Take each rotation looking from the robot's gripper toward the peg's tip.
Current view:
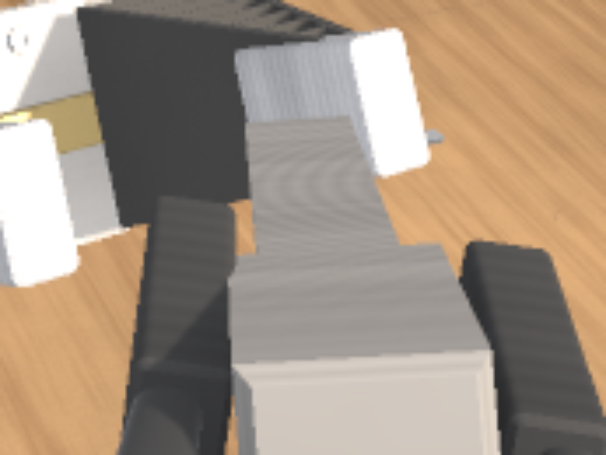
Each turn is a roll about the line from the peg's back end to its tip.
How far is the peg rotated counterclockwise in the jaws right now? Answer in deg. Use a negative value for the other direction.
12
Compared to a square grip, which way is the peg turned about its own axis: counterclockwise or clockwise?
Counterclockwise
